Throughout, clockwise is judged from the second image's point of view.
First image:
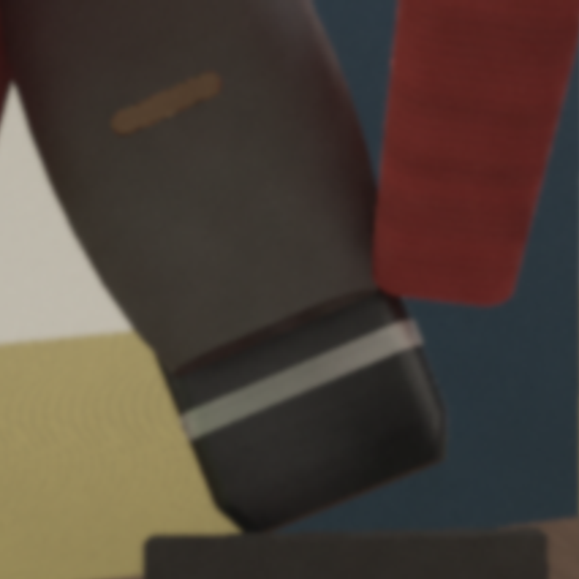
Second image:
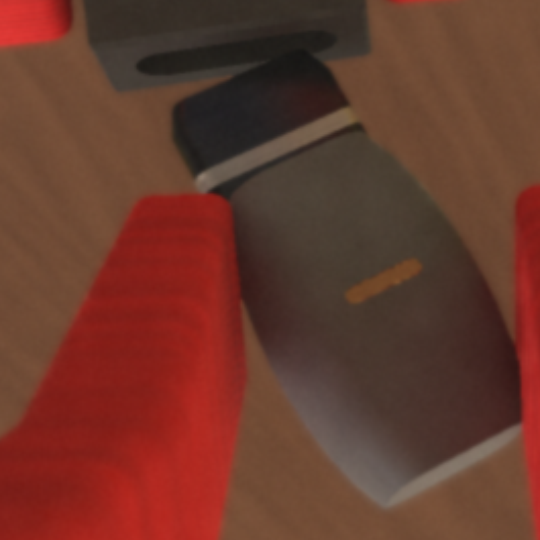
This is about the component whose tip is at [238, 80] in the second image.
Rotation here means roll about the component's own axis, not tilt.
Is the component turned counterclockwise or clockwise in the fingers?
clockwise
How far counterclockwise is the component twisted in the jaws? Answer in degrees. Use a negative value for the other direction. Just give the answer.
-11
